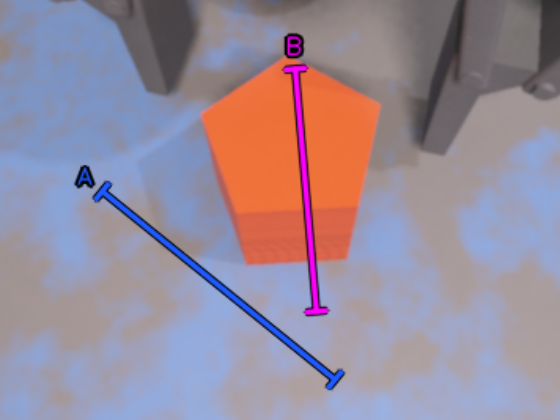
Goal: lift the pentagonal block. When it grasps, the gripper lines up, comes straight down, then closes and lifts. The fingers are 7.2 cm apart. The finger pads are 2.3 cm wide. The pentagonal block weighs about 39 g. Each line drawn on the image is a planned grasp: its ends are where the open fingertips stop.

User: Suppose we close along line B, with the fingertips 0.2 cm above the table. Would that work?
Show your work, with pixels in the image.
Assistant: Open fingertips: [295, 68] and [316, 311]
Way in: clear.
The fingers overlap it by 3.4 cm from their tips.
Width at the pads: 4.0 cm
Once gripped, the pads press on it head-on.
Weight: about 39 g
Center of mass: [292, 169], 0.4 cm horizontally from the middle of where it's gripped
The pads can hold that.
Answer: Yes.
